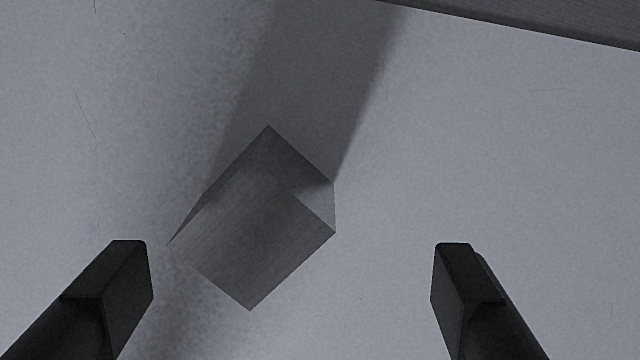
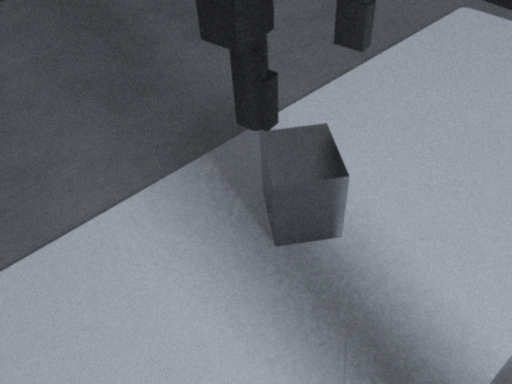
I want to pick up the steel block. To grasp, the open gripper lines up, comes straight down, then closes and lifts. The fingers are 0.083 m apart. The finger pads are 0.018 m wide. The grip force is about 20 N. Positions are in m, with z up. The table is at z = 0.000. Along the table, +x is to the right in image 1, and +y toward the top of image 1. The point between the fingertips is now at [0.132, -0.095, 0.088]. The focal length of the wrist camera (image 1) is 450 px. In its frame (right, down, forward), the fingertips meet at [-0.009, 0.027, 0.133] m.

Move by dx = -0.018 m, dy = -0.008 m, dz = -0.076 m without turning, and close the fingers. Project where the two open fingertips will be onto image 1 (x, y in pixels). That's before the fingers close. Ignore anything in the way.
[174, 197] and [354, 198]

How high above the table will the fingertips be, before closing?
0.011 m

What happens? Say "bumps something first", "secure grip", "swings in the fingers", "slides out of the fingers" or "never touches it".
secure grip
